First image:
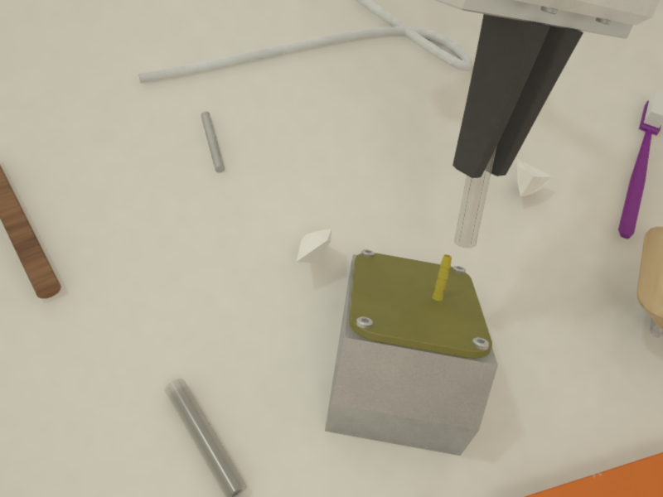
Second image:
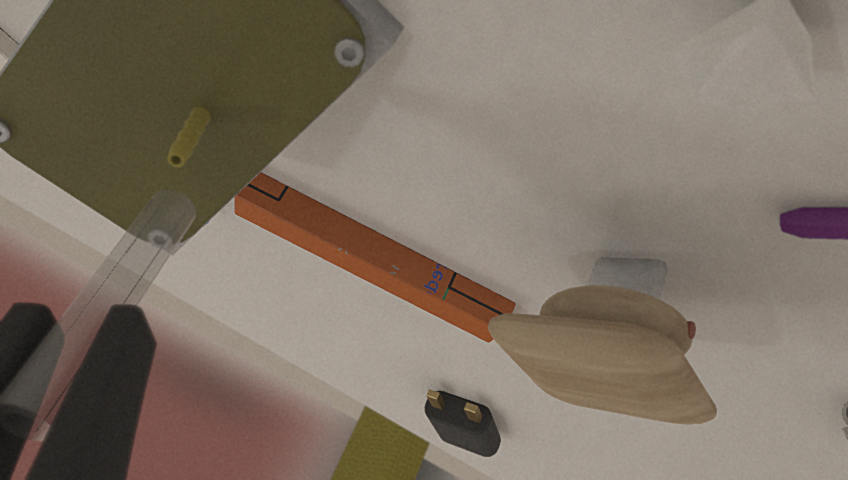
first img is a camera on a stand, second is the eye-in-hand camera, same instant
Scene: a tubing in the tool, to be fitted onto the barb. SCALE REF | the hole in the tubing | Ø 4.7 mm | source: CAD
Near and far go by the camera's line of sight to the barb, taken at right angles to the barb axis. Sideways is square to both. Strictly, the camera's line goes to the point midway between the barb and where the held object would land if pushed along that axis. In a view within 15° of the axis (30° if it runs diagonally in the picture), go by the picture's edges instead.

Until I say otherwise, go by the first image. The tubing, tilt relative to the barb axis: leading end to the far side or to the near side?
far side

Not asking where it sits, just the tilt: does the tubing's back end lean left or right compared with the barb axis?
left

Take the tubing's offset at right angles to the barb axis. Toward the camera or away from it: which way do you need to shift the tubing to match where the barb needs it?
Away

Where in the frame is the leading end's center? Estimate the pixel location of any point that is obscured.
(464, 243)

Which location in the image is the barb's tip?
(447, 256)

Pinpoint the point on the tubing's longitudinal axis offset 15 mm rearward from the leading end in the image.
(471, 209)

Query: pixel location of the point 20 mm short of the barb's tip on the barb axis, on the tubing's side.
(459, 209)

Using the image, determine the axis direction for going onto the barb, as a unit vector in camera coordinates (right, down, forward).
[-0.16, 0.92, 0.35]

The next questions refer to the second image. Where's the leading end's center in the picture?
(175, 206)

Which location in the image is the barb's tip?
(175, 160)

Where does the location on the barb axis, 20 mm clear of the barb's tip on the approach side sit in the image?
(143, 218)

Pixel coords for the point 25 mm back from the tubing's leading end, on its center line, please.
(112, 294)

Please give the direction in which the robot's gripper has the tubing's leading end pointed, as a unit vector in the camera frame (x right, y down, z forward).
[0.15, -0.64, 0.76]

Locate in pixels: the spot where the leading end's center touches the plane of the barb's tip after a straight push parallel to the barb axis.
(186, 184)

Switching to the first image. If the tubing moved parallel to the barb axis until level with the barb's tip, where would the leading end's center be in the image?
(460, 261)
